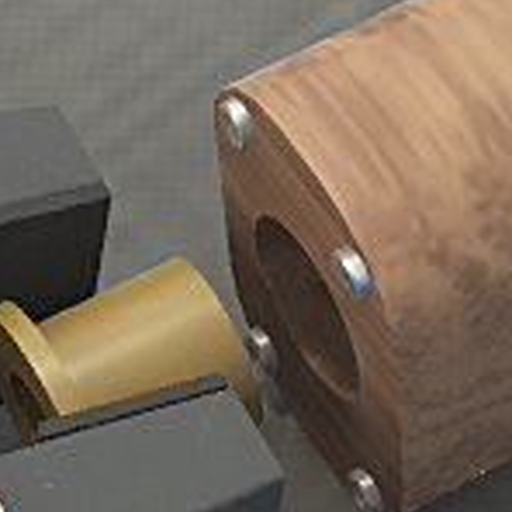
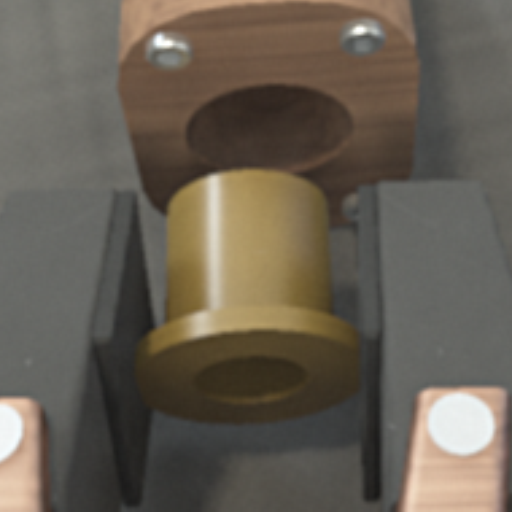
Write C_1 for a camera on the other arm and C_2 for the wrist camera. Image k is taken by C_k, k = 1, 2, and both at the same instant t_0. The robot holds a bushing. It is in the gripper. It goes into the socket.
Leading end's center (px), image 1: (216, 342)
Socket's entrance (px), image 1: (306, 308)
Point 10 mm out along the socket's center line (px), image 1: (199, 362)
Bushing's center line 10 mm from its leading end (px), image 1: (108, 395)
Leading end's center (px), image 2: (248, 211)
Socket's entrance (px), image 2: (269, 132)
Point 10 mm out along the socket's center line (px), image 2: (274, 224)
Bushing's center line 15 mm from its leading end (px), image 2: (250, 366)
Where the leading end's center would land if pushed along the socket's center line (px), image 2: (246, 146)
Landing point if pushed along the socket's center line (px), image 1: (292, 304)
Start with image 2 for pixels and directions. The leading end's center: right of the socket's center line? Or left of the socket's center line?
Left
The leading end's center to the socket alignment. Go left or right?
Right
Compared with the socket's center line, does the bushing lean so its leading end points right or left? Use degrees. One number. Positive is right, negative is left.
1
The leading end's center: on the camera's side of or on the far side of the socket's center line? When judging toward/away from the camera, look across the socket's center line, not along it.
Far side
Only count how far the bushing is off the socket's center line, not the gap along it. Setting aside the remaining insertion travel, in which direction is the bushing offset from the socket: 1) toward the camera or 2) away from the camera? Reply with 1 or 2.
2
